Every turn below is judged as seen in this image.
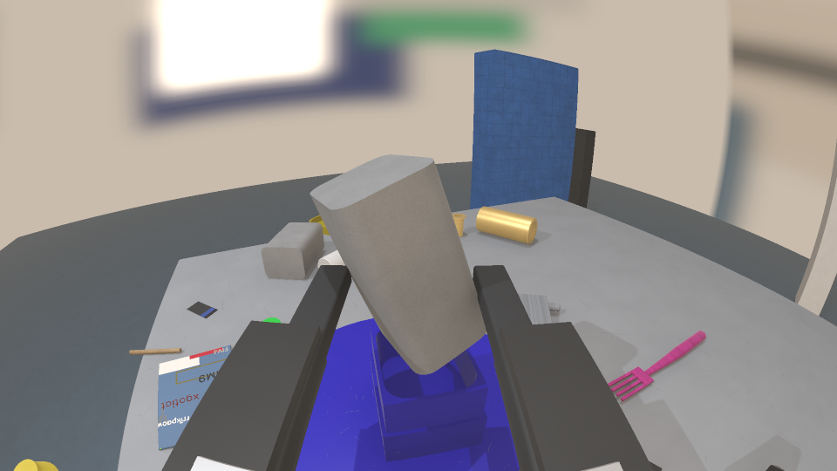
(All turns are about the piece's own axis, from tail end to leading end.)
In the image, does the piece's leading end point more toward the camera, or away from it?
away
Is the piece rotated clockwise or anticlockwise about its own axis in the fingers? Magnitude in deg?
30° anticlockwise
